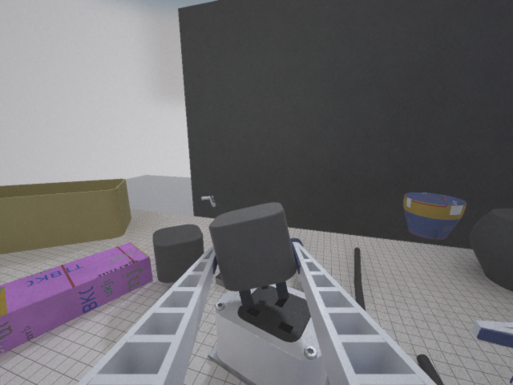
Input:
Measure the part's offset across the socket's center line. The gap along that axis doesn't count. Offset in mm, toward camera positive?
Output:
-3.7 mm

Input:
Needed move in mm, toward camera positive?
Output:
3.7 mm

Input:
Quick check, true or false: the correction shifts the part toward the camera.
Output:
True

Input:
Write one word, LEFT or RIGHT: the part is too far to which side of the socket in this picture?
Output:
LEFT

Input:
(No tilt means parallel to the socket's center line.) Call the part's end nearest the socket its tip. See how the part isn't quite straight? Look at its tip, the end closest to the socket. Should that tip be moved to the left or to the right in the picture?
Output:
Left

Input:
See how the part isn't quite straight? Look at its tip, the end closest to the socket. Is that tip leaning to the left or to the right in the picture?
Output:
Right

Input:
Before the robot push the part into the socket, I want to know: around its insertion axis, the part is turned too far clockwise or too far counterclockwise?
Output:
Too far counterclockwise

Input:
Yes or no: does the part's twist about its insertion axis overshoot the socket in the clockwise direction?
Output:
No

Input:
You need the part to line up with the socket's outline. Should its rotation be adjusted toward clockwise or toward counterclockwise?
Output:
It should be adjusted toward clockwise.

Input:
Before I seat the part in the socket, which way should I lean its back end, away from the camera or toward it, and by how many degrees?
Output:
Toward the camera, by 7 degrees.

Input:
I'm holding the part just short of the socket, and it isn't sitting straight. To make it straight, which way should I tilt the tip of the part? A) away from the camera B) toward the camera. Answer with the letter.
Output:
A
